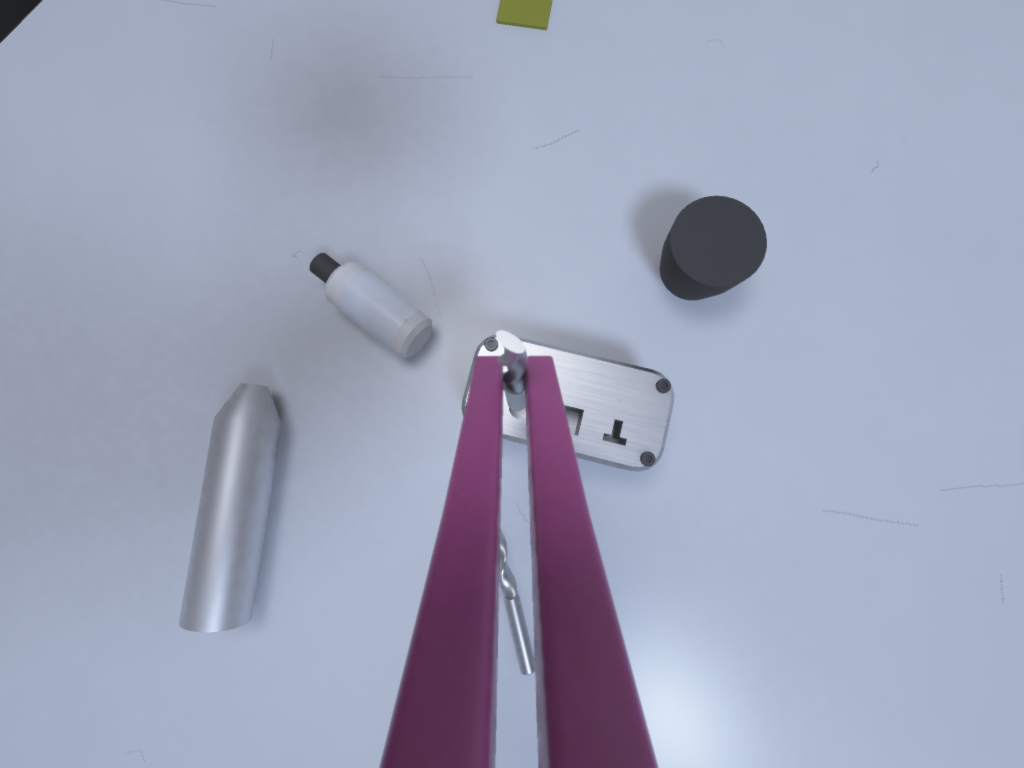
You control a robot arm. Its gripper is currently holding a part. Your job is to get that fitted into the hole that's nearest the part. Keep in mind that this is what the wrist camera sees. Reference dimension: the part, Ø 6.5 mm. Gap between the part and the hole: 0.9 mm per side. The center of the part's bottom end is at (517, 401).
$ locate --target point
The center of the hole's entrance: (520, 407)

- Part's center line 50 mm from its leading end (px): (512, 360)
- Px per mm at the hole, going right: 2.8

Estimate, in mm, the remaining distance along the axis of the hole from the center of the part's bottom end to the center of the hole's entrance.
Hard to tell from nearly end-on: probably 19 to 38 mm. A look from the side would settle it.
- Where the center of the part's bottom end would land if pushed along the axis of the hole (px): (518, 407)

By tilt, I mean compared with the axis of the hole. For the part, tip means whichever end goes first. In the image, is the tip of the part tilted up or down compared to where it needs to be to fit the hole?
down
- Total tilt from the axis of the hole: 5 degrees
